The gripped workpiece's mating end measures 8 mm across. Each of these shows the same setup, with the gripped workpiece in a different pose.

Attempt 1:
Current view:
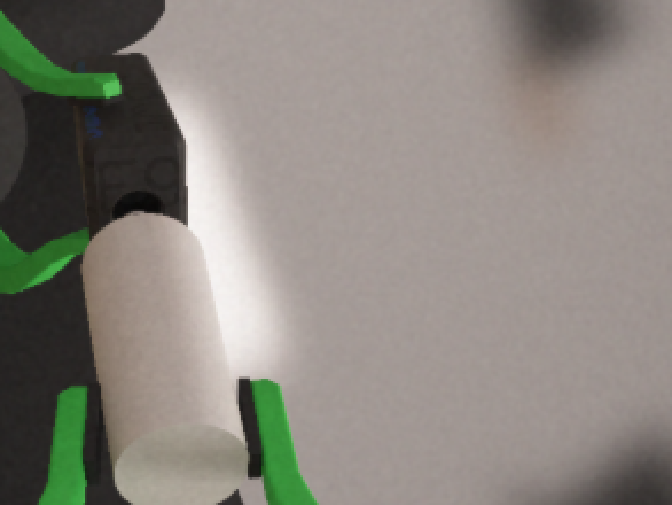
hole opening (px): [137, 214]
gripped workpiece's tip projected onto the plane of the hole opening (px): [135, 221]

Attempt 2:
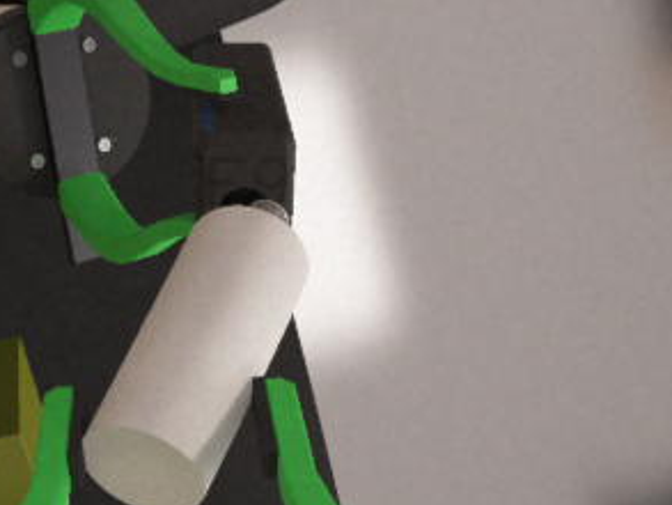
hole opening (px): [243, 210]
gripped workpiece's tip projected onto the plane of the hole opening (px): [264, 193]

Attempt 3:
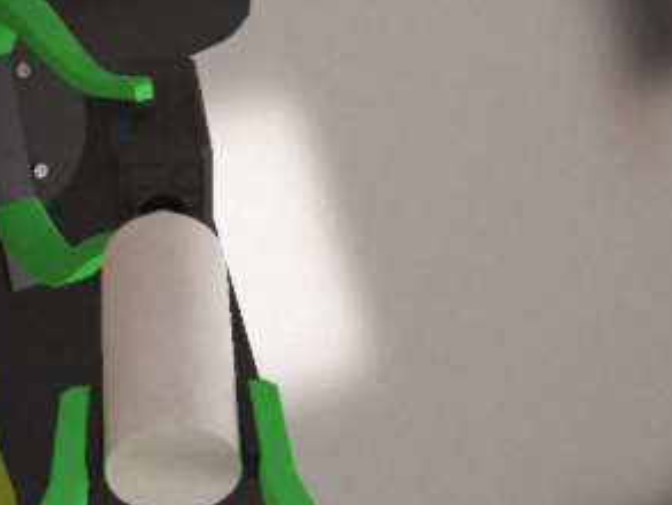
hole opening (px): [162, 217]
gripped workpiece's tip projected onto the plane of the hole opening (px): [162, 217]

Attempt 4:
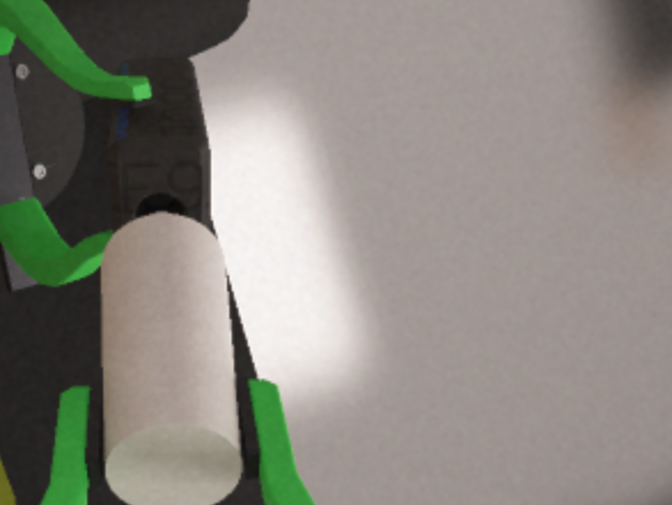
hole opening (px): [160, 216]
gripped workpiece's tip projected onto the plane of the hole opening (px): [161, 216]
